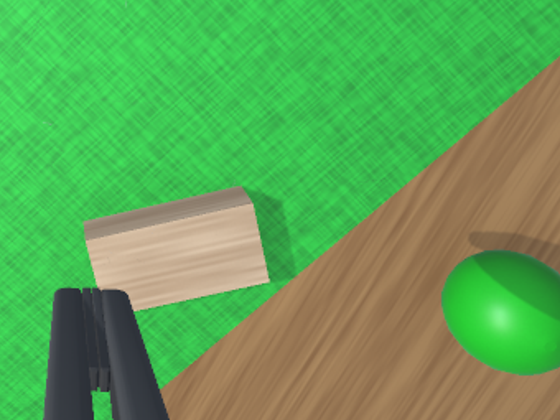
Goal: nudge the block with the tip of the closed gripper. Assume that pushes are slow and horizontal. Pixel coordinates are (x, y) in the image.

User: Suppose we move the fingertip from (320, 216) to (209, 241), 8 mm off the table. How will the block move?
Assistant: It slides along with almost no turn.
